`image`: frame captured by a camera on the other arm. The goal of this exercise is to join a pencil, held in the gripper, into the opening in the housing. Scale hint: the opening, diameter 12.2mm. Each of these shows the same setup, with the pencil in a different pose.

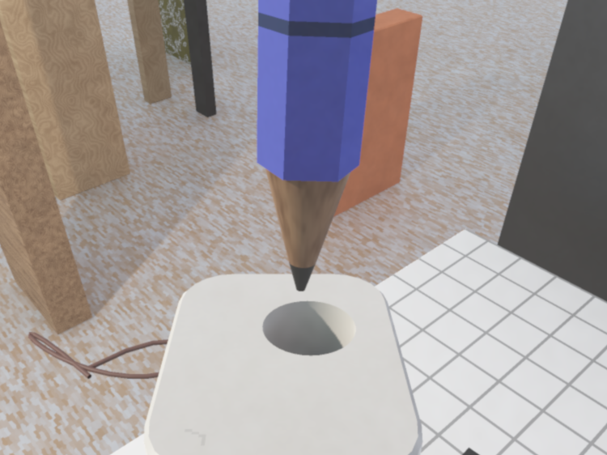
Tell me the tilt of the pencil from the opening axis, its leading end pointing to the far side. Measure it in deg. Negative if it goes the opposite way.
1
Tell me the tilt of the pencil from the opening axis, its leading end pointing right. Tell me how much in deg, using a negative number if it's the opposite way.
-2
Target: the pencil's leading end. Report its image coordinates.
(300, 289)
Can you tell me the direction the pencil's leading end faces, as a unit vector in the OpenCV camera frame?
[-0.03, 0.84, 0.54]
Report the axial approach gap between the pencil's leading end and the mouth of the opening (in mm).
9.9

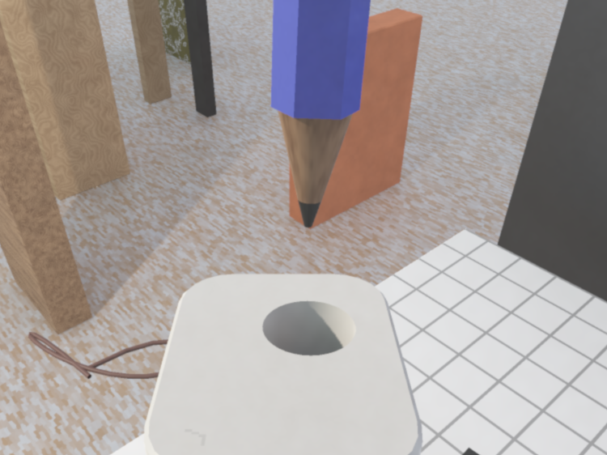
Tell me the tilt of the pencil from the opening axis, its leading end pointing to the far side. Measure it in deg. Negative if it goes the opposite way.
-1
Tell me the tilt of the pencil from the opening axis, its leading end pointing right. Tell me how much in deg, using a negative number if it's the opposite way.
-2
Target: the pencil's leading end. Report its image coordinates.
(308, 226)
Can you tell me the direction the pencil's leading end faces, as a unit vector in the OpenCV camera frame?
[-0.03, 0.85, 0.52]
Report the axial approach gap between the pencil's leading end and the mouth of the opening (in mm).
12.2

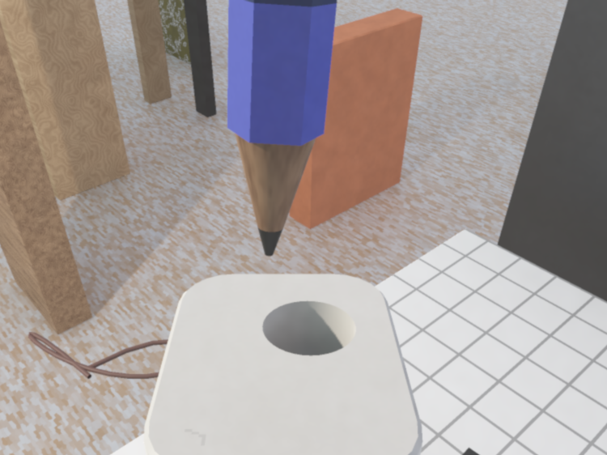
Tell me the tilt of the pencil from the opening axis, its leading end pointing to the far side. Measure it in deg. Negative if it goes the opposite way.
0
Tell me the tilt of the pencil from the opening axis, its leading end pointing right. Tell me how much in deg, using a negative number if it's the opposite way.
-3
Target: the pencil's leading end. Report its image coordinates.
(268, 254)
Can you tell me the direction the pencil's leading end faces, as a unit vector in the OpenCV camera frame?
[-0.06, 0.85, 0.53]
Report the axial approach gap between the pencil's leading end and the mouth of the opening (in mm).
11.7

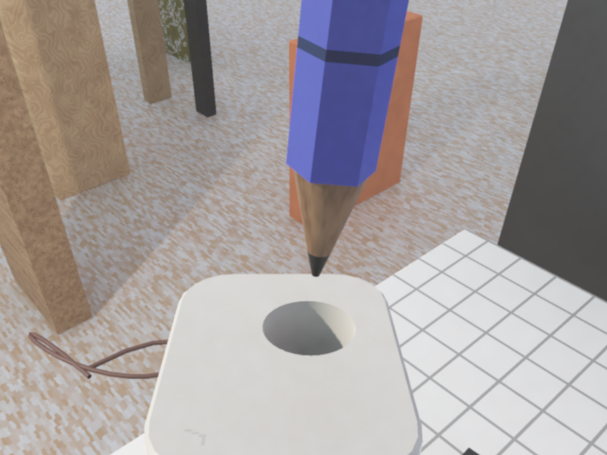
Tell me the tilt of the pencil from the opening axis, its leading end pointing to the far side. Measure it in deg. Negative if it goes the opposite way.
4
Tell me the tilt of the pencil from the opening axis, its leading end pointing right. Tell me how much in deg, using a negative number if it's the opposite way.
-5
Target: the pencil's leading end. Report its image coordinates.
(315, 274)
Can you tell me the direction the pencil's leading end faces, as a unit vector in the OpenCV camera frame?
[-0.09, 0.80, 0.59]
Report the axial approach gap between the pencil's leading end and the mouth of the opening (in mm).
7.0

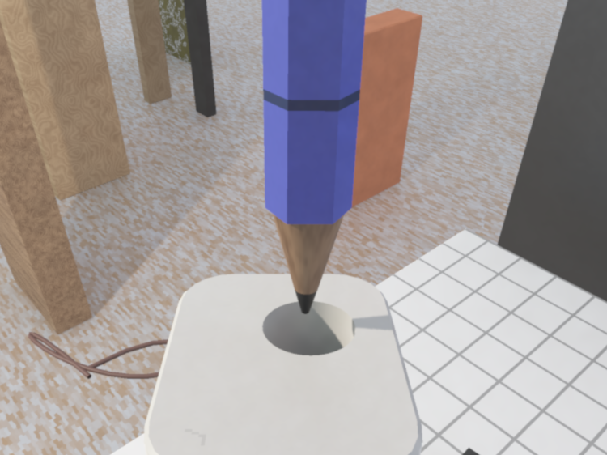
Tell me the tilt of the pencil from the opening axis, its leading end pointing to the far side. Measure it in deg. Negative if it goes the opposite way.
0
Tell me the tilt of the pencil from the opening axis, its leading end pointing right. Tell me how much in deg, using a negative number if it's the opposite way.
0
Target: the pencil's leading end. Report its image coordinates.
(305, 311)
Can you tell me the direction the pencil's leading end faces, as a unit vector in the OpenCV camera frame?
[0.00, 0.85, 0.53]
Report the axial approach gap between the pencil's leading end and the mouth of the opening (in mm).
1.9

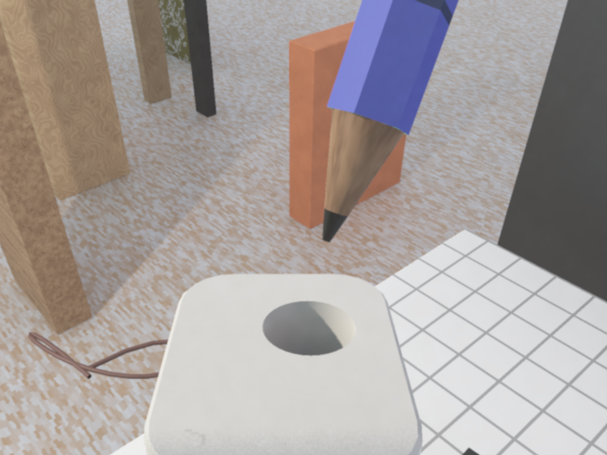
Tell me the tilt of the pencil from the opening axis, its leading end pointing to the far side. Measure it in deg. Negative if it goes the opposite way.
-19
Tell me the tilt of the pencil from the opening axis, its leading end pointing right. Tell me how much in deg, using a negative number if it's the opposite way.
-17
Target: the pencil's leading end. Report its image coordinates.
(326, 240)
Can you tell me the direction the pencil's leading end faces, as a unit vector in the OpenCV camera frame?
[-0.31, 0.92, 0.24]
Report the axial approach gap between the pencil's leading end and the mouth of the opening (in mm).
12.1

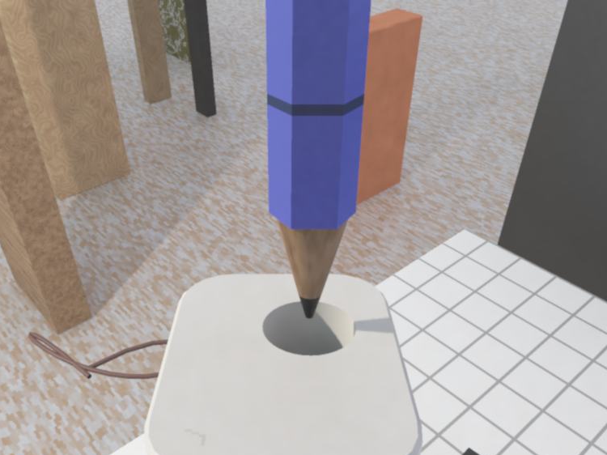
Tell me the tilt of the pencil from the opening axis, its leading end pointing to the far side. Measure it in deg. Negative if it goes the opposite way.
0
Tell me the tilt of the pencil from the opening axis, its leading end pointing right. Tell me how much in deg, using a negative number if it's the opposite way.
0
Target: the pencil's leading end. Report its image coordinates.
(309, 316)
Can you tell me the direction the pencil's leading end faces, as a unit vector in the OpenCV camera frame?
[0.00, 0.85, 0.53]
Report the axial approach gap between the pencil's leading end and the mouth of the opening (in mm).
1.6
